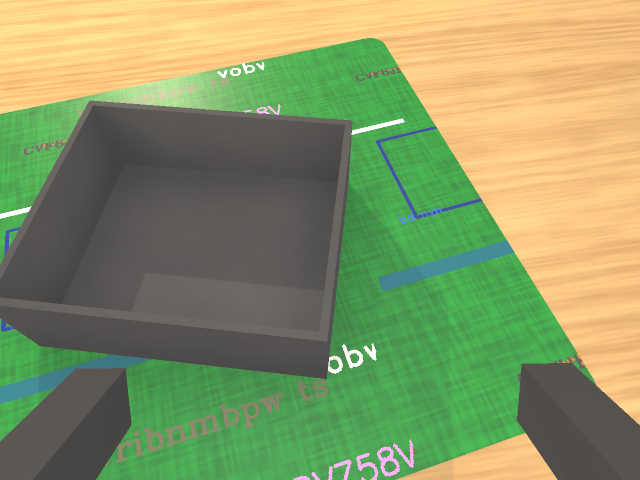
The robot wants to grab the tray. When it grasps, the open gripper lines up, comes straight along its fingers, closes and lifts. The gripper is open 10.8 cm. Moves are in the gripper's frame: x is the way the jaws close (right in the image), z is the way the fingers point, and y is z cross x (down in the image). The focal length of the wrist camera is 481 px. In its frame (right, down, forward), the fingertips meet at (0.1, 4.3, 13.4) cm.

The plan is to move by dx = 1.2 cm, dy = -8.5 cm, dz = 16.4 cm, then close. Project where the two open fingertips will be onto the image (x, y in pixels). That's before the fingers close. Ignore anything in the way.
(247, 108) and (436, 105)

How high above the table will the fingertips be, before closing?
6.5 cm

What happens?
The fingers miss it, and close on air.

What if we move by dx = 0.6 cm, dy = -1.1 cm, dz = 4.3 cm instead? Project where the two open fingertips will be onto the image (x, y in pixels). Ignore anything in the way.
(187, 303) and (488, 299)

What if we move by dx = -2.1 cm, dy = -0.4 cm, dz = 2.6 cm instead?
(95, 341) and (423, 338)

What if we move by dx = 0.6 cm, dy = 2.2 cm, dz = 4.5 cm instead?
(196, 385) and (482, 381)

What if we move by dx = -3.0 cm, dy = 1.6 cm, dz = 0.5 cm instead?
(42, 436) and (406, 432)

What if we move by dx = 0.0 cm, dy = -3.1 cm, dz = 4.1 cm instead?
(166, 251) and (477, 247)
